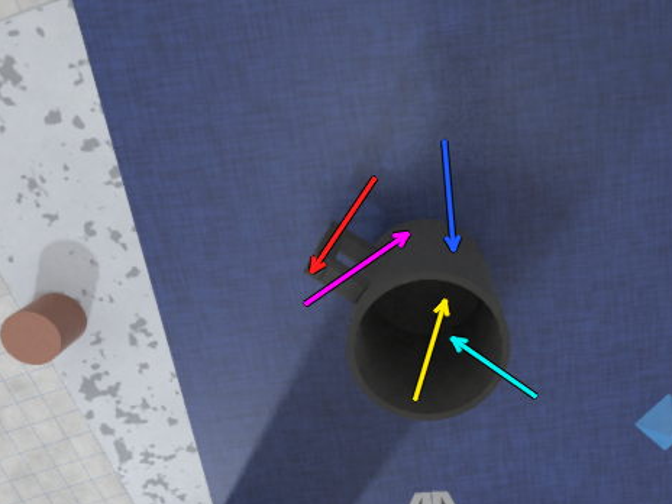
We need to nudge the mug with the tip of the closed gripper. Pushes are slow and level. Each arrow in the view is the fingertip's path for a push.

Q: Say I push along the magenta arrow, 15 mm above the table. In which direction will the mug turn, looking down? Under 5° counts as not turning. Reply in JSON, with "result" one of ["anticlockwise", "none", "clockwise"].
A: {"result": "clockwise"}
